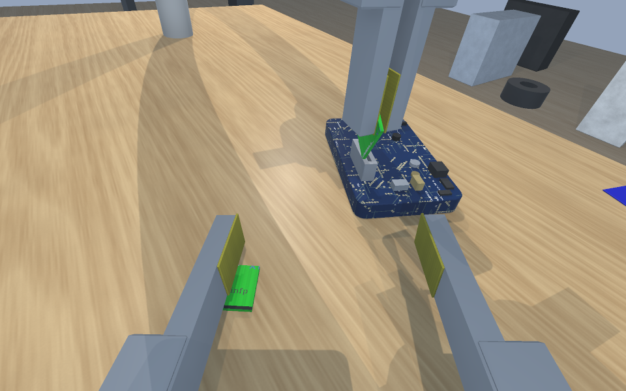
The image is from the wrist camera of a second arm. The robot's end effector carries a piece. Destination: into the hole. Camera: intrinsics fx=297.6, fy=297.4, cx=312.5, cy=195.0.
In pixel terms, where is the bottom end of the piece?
(360, 142)
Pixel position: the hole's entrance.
(364, 150)
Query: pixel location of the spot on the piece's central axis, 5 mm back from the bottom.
(362, 138)
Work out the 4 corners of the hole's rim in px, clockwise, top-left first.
(357, 141), (361, 140), (371, 161), (368, 161)
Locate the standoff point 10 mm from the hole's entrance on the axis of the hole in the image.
(367, 137)
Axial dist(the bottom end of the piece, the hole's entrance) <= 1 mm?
No
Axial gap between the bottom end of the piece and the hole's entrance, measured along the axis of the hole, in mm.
9.8 mm
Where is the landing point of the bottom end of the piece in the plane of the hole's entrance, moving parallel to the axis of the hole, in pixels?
(357, 155)
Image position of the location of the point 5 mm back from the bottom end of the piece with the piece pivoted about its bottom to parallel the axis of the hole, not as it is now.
(361, 135)
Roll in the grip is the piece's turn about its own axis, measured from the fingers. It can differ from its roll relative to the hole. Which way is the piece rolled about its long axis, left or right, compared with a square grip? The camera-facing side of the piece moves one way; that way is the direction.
Left
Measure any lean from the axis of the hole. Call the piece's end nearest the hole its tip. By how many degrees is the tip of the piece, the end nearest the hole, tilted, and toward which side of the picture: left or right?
11° to the left
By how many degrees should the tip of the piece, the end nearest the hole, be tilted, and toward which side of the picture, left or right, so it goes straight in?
11° to the right
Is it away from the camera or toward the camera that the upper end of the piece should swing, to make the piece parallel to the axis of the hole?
Away
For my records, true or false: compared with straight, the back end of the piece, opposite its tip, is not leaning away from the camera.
True
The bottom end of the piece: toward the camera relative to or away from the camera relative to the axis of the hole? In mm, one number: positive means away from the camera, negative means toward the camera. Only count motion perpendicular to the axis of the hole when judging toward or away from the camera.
-6.9
